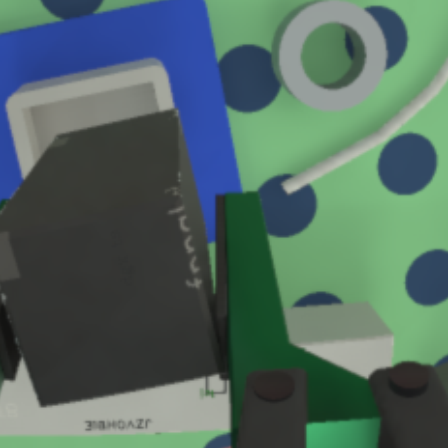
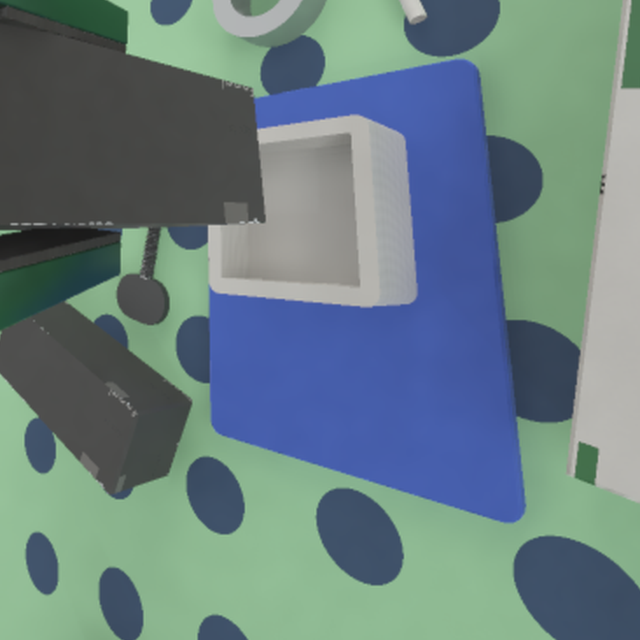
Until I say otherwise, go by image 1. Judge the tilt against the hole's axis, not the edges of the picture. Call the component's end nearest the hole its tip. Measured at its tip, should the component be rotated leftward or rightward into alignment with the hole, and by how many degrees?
Leftward, 3.9°
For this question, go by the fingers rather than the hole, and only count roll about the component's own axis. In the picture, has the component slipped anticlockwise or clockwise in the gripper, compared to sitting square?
anticlockwise
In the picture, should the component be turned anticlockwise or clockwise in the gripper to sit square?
clockwise
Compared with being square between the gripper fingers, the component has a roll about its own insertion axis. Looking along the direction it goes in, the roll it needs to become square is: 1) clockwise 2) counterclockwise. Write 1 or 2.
1
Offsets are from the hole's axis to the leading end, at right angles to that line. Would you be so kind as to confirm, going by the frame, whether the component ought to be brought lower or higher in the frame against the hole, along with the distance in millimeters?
Lower, 2 mm
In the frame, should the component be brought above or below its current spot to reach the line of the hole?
Below
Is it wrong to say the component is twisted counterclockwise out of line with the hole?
No
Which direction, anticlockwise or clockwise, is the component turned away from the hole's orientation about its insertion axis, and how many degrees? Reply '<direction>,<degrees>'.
anticlockwise,1.8
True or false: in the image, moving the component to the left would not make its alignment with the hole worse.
True
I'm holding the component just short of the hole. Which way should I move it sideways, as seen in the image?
Left.
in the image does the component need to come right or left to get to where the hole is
left
